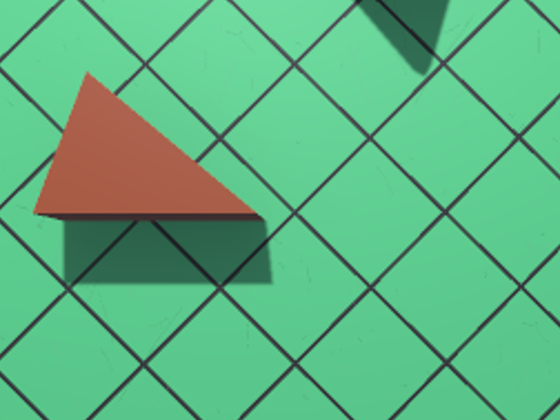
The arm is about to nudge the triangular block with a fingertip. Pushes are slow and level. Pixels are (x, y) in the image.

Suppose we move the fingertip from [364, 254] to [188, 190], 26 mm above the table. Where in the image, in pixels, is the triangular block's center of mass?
[137, 172]

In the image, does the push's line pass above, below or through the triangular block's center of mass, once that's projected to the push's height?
Through it

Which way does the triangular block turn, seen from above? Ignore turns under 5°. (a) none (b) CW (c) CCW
a
